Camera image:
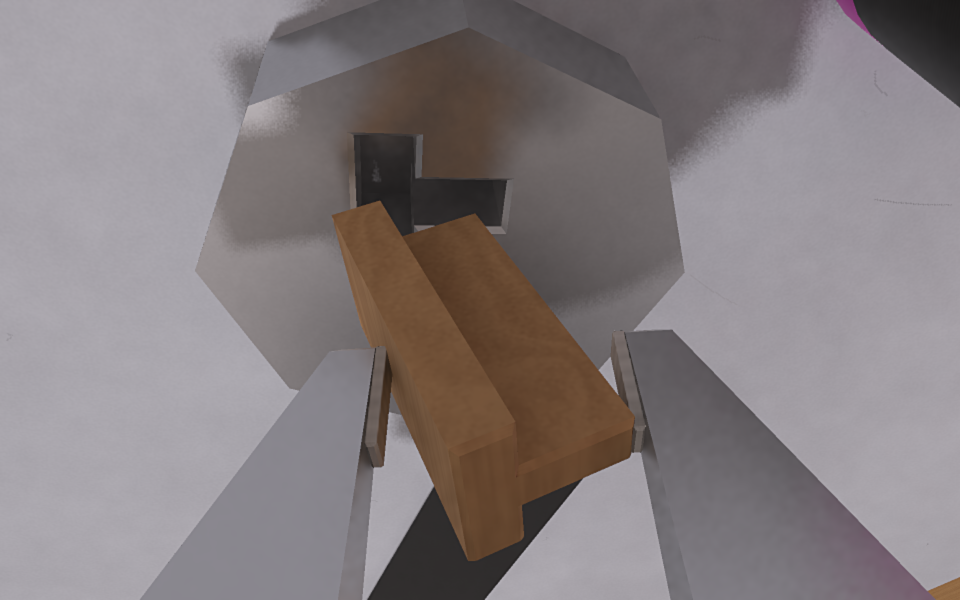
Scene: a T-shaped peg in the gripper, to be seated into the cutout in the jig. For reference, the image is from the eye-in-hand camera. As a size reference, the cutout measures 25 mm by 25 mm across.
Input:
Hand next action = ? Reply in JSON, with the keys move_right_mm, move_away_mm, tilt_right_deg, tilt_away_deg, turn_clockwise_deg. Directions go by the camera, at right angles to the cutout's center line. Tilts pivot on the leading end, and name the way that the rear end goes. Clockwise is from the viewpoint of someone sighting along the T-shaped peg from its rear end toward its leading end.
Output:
{"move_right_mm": 3.6, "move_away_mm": -4.8, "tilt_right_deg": -18, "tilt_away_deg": 3, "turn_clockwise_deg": 9}
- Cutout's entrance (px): (431, 206)
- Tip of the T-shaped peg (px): (412, 249)
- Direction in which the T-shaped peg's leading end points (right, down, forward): [-0.40, -0.58, 0.71]
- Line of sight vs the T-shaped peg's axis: 39°
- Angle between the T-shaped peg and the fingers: 23°
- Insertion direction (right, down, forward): [-0.10, -0.67, 0.73]
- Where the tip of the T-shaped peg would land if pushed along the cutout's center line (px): (411, 229)
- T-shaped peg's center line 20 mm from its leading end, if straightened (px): (415, 334)
